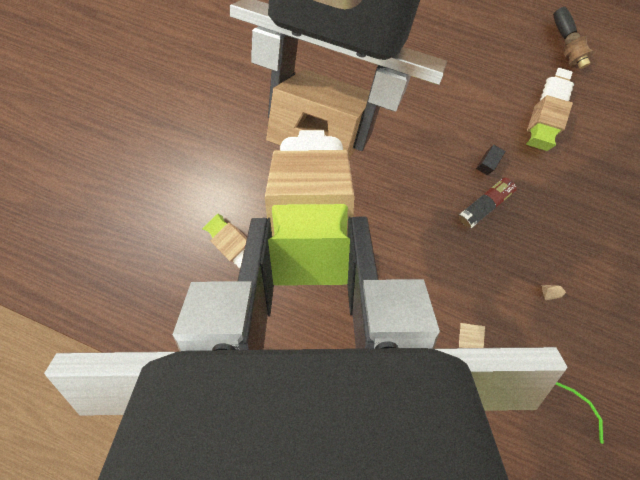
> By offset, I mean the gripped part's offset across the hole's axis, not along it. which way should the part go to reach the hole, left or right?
left
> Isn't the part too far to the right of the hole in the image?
Yes
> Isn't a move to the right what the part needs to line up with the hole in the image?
No
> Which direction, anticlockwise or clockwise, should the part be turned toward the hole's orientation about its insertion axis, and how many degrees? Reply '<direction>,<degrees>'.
clockwise,13
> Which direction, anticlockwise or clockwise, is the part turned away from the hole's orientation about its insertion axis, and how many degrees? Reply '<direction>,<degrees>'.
anticlockwise,13
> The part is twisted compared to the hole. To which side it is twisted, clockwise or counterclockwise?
Counterclockwise
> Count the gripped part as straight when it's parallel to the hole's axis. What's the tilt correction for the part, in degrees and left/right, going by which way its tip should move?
18° right
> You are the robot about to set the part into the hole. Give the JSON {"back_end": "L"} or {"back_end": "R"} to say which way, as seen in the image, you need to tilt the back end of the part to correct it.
{"back_end": "L"}
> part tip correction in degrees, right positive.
18
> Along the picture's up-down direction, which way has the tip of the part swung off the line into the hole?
Upward
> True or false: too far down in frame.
True
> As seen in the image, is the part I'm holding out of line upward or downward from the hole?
downward
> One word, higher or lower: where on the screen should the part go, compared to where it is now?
higher
